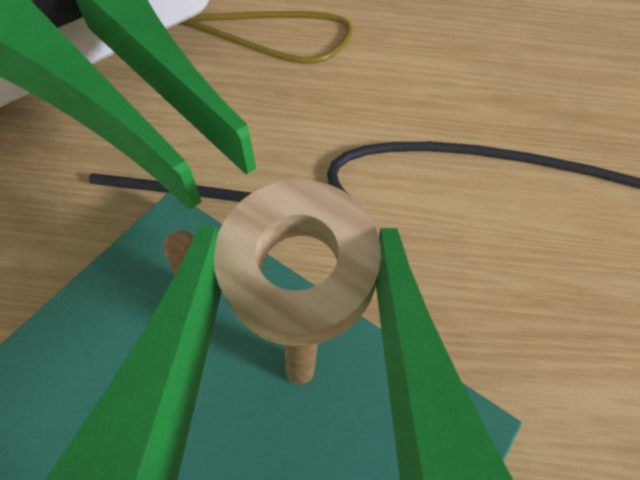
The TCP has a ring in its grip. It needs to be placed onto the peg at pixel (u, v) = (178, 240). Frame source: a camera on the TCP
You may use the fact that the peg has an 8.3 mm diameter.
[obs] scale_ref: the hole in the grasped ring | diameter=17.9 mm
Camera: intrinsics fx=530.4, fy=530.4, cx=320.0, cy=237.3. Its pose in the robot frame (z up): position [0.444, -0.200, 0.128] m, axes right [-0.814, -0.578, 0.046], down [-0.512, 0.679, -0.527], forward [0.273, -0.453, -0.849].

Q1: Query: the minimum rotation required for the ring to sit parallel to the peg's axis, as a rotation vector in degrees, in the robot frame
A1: [7, 0, 0]

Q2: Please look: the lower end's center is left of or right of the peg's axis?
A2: right

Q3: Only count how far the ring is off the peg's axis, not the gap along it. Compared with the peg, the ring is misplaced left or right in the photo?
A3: Right

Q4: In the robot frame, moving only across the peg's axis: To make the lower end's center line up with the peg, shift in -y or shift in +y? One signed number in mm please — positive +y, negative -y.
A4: 8

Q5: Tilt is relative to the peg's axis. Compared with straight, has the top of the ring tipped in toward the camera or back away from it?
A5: It has tipped 5 degrees in toward the camera.

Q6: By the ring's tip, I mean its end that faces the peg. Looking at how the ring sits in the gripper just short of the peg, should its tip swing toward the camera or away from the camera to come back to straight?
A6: Its tip should swing 5° toward the camera.

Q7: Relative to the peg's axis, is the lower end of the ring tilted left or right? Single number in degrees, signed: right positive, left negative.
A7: 5

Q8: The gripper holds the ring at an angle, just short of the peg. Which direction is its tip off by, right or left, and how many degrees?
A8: Right, 5 degrees

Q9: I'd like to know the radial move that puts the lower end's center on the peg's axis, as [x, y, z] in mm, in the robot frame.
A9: [32.5, 8.2, 0.0]

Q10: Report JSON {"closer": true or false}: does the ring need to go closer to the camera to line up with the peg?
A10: {"closer": false}

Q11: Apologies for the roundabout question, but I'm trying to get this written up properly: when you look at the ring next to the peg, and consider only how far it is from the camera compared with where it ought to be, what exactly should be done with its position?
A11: Move it farther from the camera
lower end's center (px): (300, 270)
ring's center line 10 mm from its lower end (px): (297, 252)
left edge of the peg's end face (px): (167, 242)
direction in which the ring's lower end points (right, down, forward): [0.02, 0.43, 0.90]
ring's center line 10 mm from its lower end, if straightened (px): (300, 248)
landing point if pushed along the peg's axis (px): (299, 286)
